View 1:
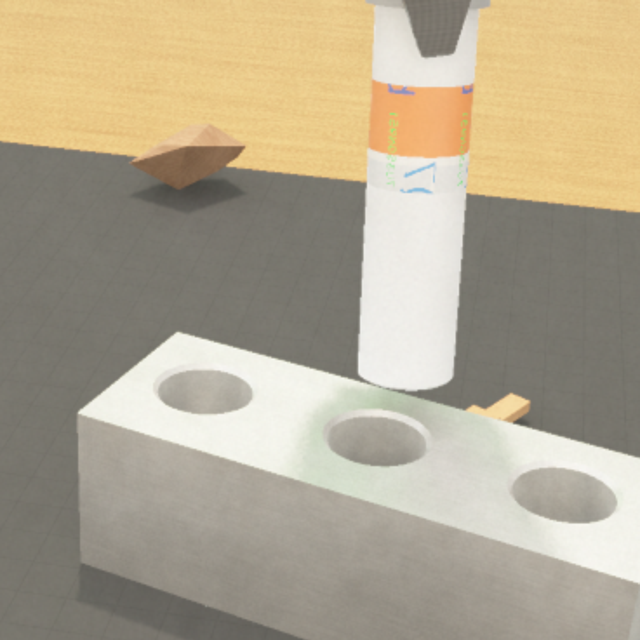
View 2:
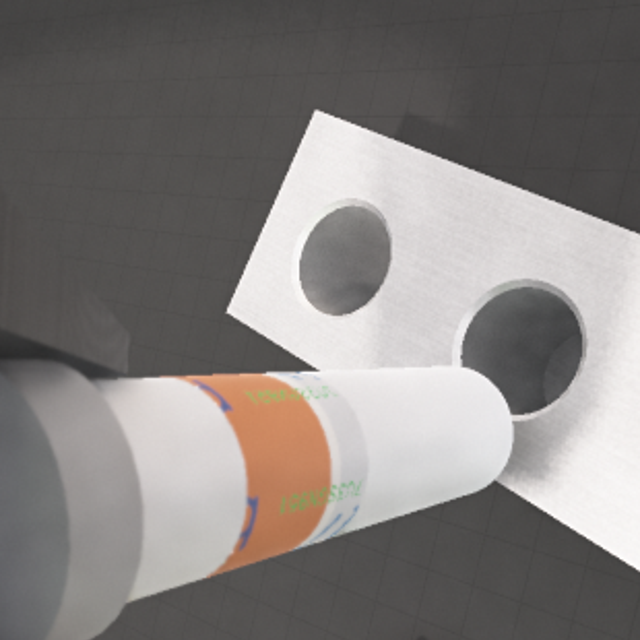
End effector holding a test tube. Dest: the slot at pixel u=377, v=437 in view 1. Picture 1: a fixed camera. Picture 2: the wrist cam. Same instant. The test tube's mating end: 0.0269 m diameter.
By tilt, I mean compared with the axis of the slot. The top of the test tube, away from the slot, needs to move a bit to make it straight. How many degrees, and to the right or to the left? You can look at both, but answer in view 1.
2.4° to the right
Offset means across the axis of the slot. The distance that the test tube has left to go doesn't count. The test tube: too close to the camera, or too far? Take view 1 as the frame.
Too far
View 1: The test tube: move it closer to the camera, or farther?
Closer
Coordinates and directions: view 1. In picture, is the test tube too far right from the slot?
Yes
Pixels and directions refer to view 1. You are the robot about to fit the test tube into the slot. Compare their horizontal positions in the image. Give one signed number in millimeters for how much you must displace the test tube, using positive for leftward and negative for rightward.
+6 mm
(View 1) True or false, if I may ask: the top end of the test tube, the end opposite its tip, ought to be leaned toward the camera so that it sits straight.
True
